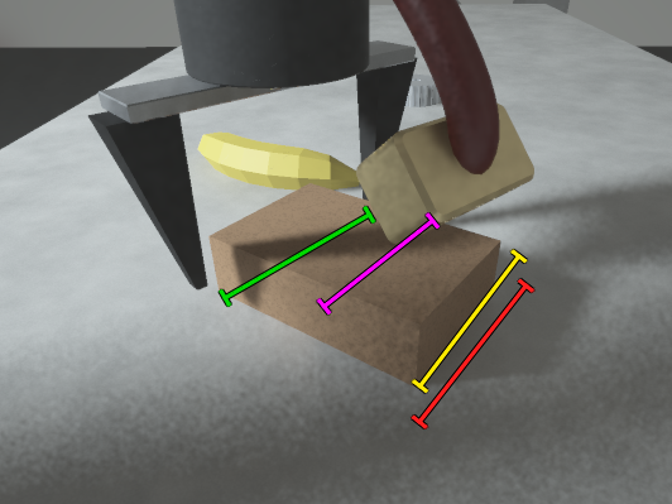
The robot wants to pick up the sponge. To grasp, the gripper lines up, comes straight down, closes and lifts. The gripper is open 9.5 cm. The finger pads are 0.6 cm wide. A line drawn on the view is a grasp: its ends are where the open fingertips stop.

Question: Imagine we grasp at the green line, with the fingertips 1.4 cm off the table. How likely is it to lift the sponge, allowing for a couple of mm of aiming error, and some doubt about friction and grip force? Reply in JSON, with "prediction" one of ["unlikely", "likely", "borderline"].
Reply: {"prediction": "likely"}
